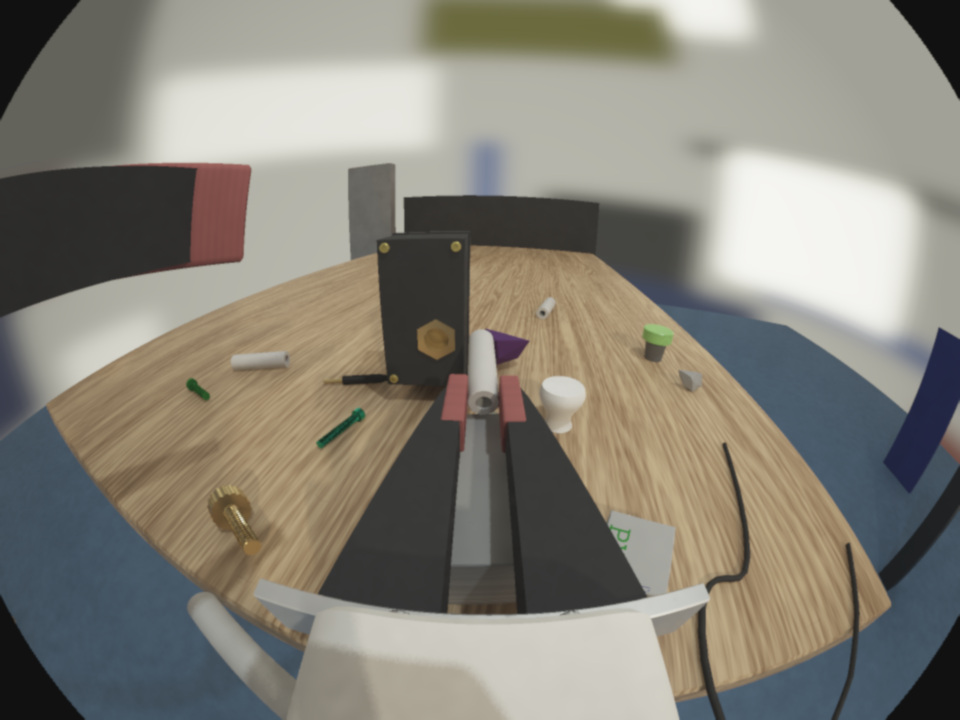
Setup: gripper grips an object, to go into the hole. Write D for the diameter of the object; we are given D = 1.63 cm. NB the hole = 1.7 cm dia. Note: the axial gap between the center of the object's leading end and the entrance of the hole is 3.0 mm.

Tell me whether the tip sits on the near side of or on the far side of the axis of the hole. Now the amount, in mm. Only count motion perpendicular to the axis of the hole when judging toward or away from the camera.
7.1 mm to the near side

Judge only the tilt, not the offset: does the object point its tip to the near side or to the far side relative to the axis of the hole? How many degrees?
7 degrees to the near side

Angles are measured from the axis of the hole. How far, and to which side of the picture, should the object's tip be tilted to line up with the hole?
3° to the right

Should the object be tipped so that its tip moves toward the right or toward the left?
Its tip should move toward the right.
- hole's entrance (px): (436, 340)
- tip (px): (481, 340)
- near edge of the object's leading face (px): (483, 329)
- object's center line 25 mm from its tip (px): (481, 360)
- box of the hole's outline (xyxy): [423, 328, 448, 351]
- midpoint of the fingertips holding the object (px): (483, 389)
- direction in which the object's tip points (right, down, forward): [-0.03, -0.52, 0.85]
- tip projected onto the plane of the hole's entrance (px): (481, 338)
